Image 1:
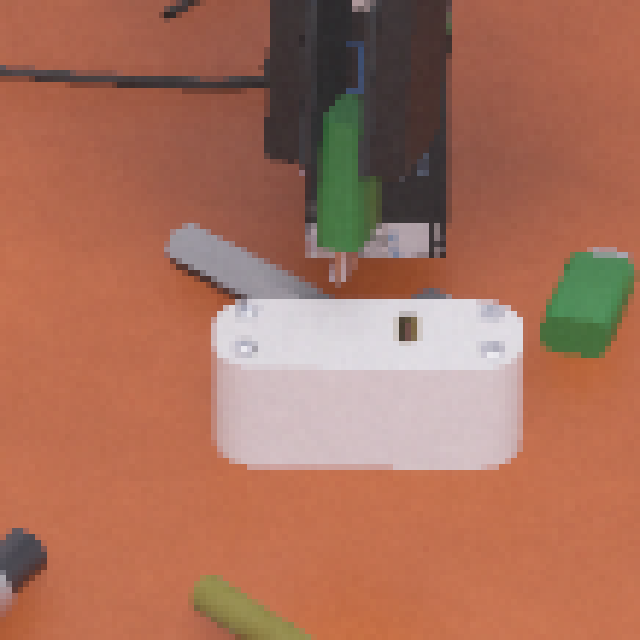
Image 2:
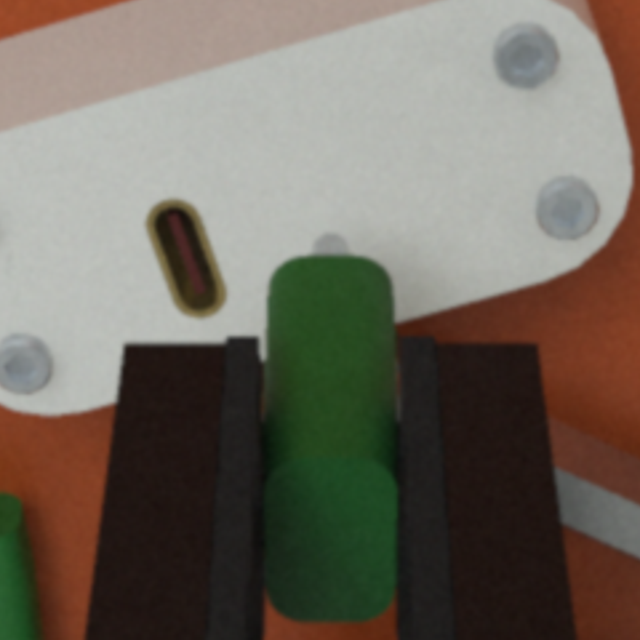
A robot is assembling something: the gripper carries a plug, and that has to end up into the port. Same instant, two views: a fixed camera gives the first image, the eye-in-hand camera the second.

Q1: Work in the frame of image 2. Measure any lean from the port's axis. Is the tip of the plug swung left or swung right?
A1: It's swung right.
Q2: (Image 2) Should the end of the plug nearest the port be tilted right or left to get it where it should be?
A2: left
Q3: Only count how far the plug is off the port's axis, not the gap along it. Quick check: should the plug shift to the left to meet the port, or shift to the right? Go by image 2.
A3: It should shift to the left.
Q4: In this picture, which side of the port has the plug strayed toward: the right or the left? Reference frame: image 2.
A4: It has strayed toward the right.
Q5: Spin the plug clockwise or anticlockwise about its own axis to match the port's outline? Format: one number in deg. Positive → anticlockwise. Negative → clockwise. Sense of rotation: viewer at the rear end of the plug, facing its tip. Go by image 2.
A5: 16.8
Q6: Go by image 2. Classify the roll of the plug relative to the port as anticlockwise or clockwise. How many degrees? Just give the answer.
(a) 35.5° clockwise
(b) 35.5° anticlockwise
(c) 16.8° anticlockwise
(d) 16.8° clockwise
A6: d
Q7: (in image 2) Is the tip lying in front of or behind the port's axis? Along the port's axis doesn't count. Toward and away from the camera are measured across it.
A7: In front
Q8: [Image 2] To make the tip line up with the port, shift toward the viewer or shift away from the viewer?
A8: Away
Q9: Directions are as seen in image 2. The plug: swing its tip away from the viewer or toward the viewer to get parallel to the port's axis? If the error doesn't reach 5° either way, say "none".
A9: none
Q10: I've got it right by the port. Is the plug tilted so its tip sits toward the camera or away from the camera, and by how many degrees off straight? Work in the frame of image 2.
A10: Tip toward the camera, 3.7°
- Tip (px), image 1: (344, 273)
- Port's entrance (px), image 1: (407, 328)
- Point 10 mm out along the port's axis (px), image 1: (407, 278)
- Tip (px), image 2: (330, 284)
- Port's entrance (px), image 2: (186, 259)
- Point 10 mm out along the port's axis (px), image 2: (183, 320)
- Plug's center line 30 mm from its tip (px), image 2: (330, 535)
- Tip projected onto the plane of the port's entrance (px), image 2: (326, 218)
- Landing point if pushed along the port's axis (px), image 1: (344, 328)
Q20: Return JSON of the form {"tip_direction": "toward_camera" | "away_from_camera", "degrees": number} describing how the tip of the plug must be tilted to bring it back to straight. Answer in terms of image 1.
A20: {"tip_direction": "away_from_camera", "degrees": 3.1}
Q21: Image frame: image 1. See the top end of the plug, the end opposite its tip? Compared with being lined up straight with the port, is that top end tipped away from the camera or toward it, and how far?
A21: Away from the camera, 3.1 degrees.
